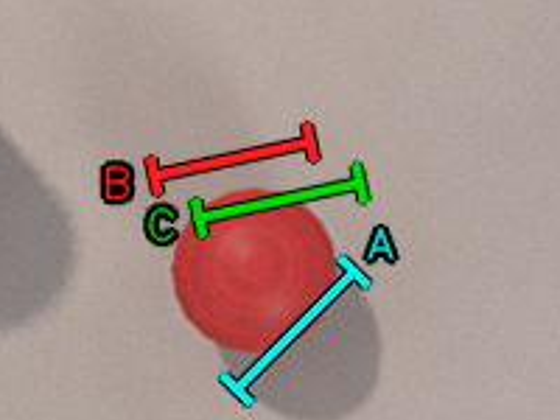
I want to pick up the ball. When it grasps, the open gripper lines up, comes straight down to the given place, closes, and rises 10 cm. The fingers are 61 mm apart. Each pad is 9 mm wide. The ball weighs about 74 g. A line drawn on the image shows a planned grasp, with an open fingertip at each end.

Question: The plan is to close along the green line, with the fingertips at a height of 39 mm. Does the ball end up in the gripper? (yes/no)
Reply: no
